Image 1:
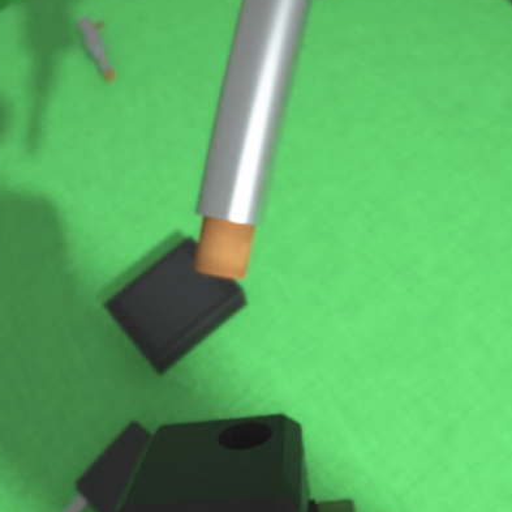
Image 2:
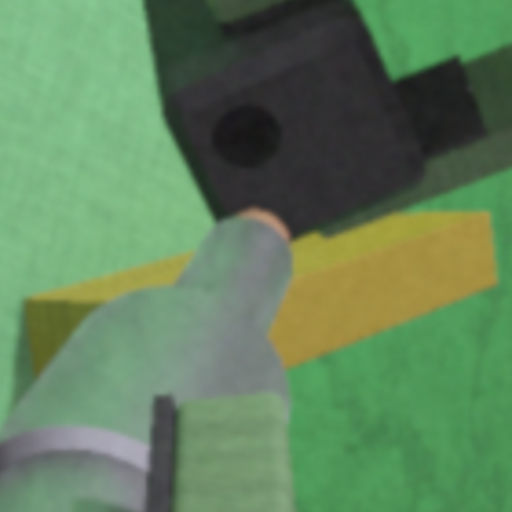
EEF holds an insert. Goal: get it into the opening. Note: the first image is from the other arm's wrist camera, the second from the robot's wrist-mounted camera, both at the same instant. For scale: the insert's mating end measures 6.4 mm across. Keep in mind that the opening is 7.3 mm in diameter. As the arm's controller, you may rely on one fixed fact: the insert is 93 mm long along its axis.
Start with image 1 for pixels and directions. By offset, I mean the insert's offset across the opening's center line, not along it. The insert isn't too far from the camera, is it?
Yes, it is.
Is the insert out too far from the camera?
Yes
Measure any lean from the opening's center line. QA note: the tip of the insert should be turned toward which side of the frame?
Right
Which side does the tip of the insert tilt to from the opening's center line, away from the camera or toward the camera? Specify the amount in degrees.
toward, 6°
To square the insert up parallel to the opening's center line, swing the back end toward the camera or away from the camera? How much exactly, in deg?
toward, 6°
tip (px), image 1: (219,273)
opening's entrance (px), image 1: (244,435)
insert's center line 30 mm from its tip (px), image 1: (268,36)
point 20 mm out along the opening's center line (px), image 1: (219,286)
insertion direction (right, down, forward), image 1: [0.12, 0.92, 0.38]
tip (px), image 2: (255,243)
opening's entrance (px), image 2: (247,137)
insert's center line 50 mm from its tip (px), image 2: (141,457)
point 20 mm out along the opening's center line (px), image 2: (272,228)
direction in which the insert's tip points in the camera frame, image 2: [0.19, -0.15, 0.97]
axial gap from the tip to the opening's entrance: 21 mm
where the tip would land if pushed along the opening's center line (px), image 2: (230,145)
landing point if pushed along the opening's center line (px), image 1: (245,428)
